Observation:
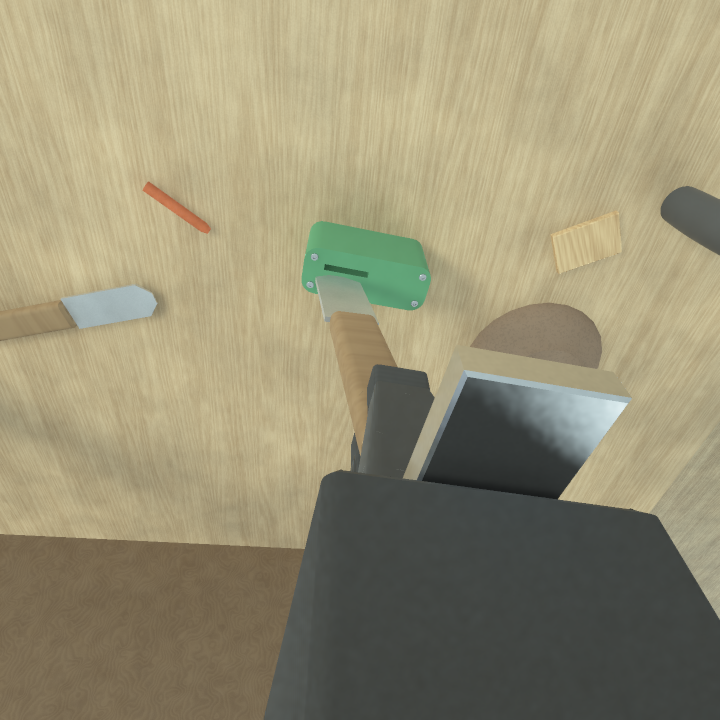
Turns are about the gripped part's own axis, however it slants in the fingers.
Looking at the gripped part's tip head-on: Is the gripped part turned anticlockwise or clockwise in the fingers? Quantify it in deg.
anticlockwise, 0.5 degrees
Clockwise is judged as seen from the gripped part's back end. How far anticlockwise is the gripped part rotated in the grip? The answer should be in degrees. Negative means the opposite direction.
-0.5
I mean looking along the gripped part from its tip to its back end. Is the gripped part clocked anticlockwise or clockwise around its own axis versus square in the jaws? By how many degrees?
anticlockwise, 0.5 degrees
